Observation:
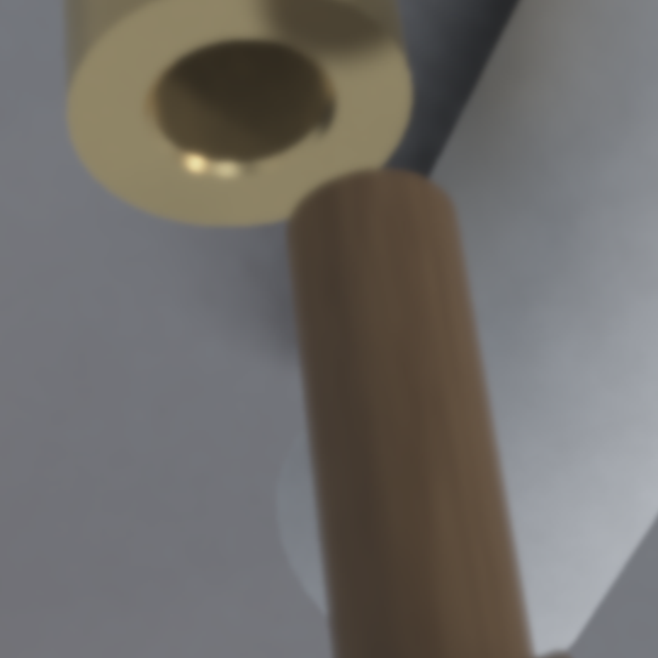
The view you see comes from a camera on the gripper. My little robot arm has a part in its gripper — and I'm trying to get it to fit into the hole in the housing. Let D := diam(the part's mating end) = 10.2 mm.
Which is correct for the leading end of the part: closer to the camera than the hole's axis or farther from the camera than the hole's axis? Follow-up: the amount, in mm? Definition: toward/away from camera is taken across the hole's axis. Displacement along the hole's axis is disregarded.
farther, 1.5 mm
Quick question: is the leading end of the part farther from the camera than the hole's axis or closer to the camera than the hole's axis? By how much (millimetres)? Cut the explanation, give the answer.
farther, 1.5 mm
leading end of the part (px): (369,215)
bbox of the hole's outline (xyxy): [153, 45, 327, 169]
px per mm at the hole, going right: 16.4
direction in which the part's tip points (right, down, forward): [-0.10, -0.67, 0.74]
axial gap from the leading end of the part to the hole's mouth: 8.7 mm
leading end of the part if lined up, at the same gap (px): (250,213)
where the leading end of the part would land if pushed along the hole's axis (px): (355,112)
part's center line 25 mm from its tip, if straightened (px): (420,565)
